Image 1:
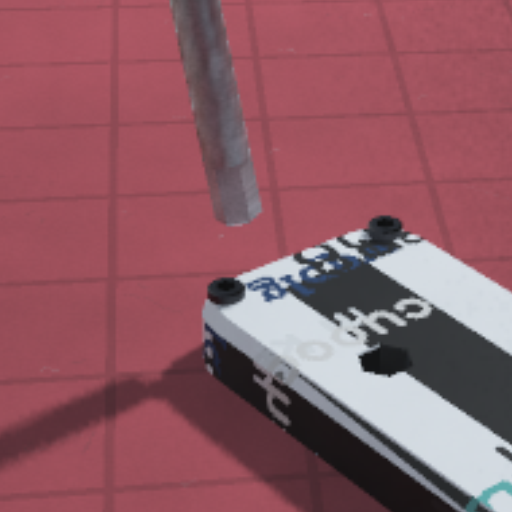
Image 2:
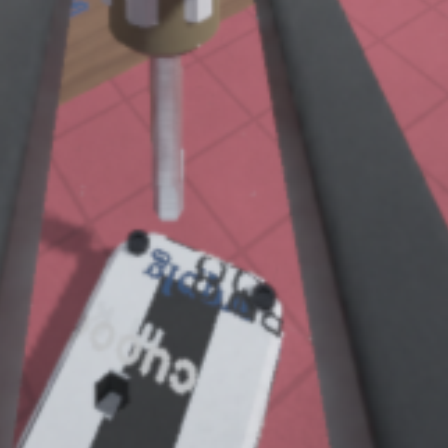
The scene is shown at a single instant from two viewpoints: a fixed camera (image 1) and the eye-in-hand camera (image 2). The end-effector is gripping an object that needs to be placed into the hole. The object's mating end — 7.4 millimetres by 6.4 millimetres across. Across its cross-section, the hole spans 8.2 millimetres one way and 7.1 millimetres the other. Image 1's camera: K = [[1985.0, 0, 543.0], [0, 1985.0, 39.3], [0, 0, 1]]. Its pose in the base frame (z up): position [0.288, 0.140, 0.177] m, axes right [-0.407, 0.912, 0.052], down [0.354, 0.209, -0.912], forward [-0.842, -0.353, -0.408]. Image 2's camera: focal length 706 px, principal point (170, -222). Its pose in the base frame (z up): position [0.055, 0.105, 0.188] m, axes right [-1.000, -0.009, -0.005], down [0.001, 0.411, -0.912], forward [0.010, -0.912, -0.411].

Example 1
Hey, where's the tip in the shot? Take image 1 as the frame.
(239, 217)

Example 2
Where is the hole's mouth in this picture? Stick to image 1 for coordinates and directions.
(384, 360)

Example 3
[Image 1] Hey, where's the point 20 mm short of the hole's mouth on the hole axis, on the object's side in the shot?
(387, 241)

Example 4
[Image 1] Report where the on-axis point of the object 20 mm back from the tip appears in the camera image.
(215, 98)

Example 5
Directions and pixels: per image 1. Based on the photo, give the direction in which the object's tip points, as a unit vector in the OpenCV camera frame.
[0.13, 0.93, 0.34]

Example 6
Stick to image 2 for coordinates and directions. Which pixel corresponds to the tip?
(168, 210)

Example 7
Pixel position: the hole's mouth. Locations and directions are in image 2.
(110, 392)

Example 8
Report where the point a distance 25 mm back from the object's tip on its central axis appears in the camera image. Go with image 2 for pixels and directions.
(166, 120)

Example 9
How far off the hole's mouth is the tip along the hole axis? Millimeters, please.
9.6 mm

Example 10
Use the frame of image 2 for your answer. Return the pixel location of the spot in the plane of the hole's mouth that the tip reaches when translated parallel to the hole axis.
(168, 236)

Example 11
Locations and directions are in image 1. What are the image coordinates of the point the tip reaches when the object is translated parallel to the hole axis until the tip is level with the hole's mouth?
(239, 270)

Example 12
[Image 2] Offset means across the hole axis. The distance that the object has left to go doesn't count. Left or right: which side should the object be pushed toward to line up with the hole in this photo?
left

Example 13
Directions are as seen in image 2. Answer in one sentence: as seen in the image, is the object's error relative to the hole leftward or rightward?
Its error is rightward.

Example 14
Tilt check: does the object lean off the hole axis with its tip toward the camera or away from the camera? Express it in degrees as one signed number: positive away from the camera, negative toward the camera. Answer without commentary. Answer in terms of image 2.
-11

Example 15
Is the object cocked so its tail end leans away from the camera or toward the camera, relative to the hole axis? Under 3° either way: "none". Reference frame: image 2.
away

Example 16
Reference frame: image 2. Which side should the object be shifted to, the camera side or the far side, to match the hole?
The camera side, 30.8 mm.

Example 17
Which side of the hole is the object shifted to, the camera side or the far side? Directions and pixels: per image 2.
The far side, 30.8 mm.
